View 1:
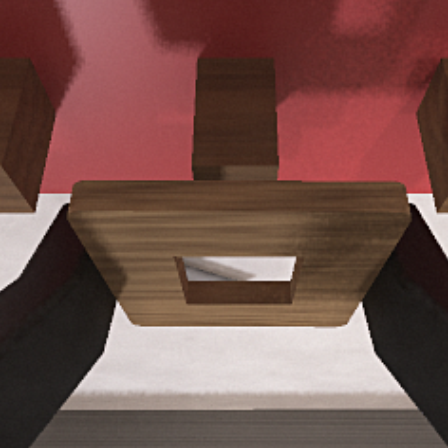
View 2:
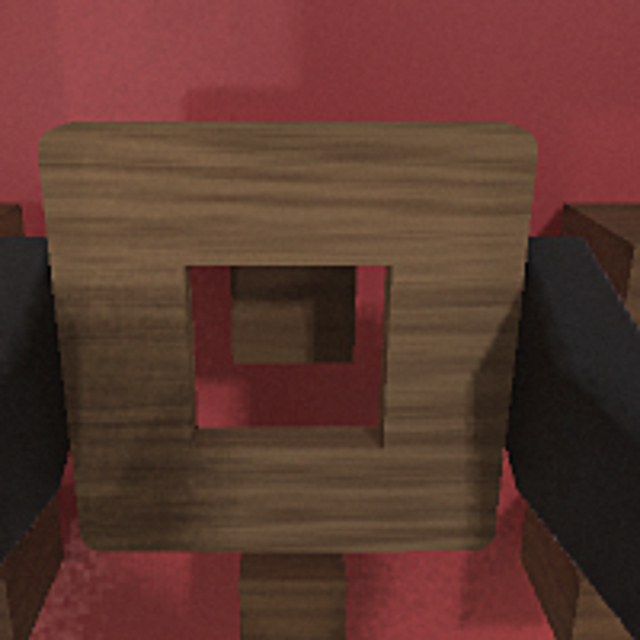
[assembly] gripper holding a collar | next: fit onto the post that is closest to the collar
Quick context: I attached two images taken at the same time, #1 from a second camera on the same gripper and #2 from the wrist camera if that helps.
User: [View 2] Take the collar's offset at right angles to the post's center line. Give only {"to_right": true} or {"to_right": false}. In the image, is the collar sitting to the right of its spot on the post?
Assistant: {"to_right": false}
